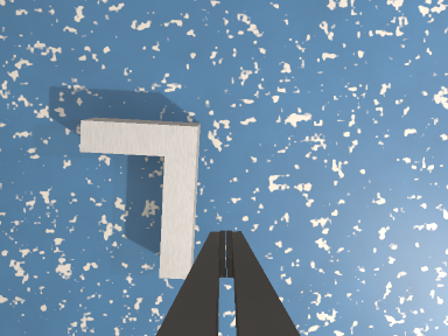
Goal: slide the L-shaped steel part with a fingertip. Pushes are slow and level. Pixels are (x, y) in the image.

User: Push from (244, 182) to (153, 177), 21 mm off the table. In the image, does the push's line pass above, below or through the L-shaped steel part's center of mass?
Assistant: Through it

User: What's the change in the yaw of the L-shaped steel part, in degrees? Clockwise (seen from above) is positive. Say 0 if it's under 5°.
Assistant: 0
